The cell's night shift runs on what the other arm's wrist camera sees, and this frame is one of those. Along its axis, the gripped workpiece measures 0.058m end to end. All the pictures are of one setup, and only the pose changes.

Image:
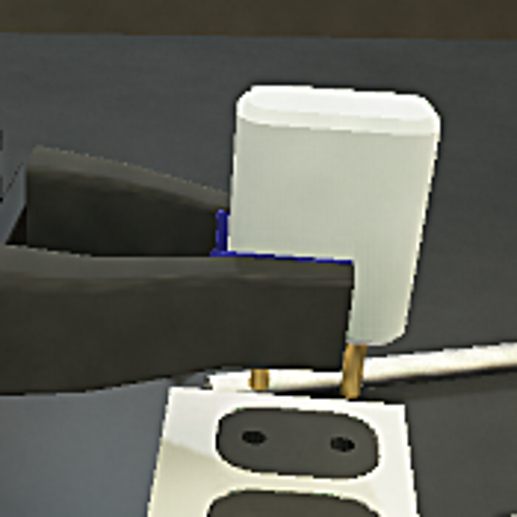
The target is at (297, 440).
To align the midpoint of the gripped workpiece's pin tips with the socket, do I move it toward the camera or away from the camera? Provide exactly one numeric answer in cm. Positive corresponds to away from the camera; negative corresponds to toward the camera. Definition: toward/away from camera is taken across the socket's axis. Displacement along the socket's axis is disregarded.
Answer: 0.00
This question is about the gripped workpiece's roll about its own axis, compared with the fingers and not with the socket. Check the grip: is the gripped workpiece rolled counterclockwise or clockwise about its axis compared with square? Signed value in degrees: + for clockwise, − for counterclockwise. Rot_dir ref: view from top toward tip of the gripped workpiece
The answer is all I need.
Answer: 0
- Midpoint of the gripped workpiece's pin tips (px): (303, 391)

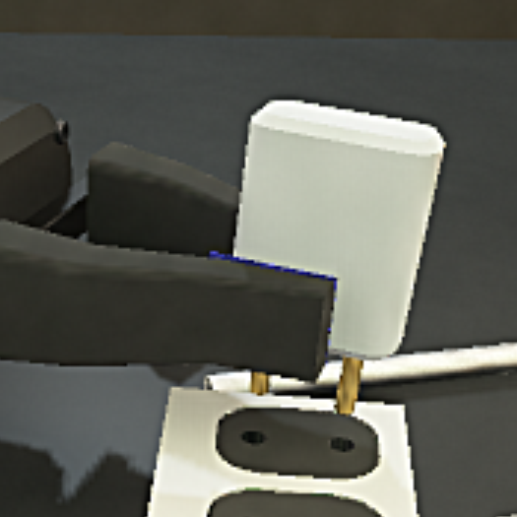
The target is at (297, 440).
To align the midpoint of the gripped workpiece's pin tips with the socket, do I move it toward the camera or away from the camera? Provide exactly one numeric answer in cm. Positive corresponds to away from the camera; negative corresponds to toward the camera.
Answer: -0.53
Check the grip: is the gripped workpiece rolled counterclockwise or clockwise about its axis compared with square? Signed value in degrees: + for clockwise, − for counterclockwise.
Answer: -3
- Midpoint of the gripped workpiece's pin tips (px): (300, 402)

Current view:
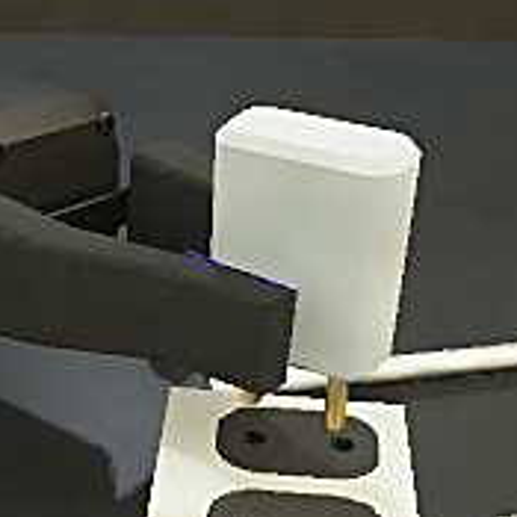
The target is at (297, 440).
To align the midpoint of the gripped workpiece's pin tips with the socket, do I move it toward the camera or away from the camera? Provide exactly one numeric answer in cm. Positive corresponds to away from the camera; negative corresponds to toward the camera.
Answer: 0.25
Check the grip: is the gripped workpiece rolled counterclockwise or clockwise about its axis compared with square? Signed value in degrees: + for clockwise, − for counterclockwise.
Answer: -10
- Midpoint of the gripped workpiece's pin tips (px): (291, 413)

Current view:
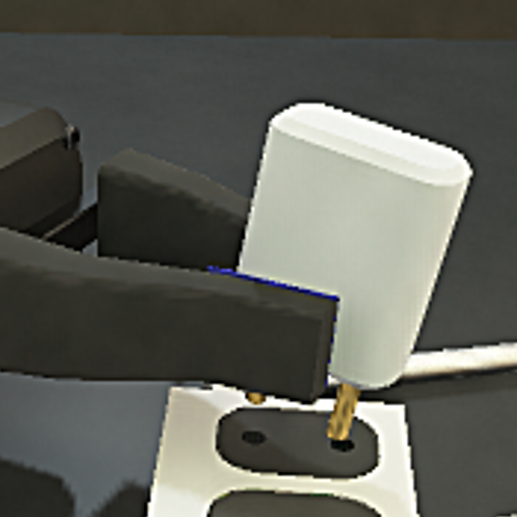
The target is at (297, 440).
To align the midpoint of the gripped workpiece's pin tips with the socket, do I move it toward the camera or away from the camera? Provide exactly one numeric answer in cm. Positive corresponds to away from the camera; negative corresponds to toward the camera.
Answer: 0.57
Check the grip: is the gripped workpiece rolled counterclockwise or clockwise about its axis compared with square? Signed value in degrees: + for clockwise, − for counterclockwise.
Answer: 4
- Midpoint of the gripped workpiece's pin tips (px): (295, 418)

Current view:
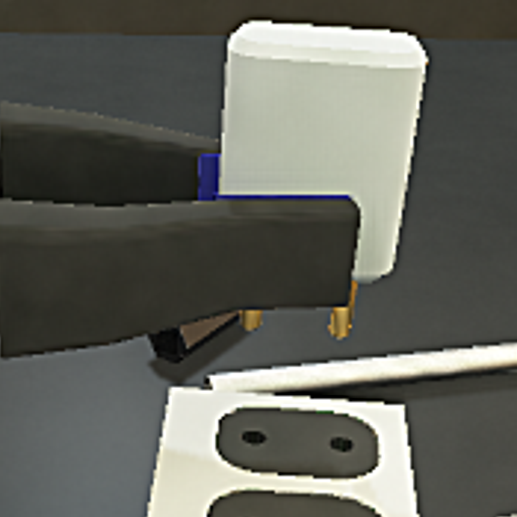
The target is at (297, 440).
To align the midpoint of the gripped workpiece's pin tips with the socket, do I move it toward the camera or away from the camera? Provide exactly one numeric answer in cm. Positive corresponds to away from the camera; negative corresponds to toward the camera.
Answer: -1.23
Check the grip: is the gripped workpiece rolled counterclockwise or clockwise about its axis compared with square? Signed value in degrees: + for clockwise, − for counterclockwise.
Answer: 12
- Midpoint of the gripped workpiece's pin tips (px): (294, 330)

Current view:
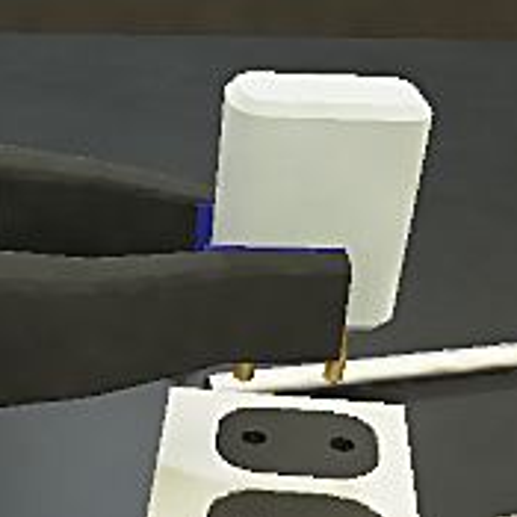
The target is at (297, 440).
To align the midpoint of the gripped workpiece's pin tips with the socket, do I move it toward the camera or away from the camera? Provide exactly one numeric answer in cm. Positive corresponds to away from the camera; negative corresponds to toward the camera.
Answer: -0.01
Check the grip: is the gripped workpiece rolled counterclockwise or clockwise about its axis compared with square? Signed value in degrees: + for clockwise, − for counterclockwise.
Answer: -4
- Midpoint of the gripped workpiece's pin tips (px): (288, 378)

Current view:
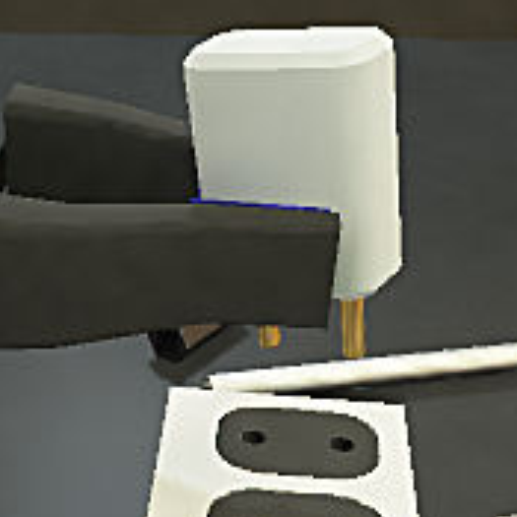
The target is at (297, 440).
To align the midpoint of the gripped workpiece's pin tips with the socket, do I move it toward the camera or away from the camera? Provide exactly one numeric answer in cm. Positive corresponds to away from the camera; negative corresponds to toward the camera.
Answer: 0.32
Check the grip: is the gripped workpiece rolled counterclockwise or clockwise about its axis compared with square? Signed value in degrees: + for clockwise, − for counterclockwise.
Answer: 27
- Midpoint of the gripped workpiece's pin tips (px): (311, 350)

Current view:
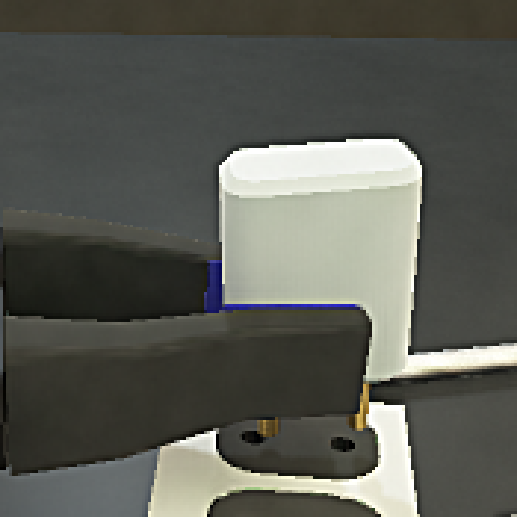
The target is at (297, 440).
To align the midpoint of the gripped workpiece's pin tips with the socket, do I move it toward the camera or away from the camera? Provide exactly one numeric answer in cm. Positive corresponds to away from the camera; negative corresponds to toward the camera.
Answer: 0.11
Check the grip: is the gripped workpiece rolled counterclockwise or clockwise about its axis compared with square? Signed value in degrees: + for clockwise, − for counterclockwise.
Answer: 4
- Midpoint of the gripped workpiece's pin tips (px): (313, 429)
